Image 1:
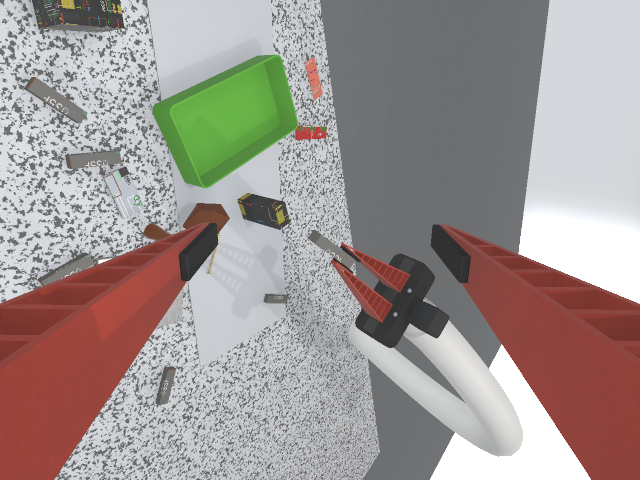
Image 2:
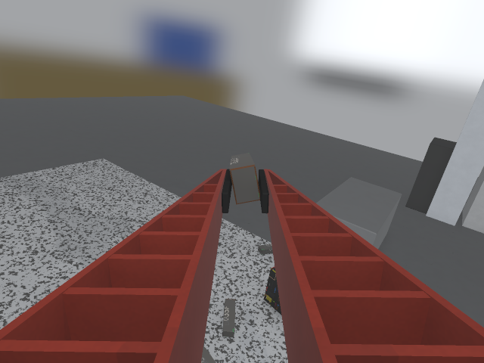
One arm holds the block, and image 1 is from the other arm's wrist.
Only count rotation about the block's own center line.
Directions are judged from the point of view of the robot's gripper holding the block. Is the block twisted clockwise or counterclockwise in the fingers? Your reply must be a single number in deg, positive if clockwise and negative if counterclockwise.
-11
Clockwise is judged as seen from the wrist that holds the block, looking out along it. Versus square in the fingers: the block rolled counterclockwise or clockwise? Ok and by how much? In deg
11° counterclockwise
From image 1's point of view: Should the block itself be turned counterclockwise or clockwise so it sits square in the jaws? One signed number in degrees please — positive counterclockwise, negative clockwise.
+11
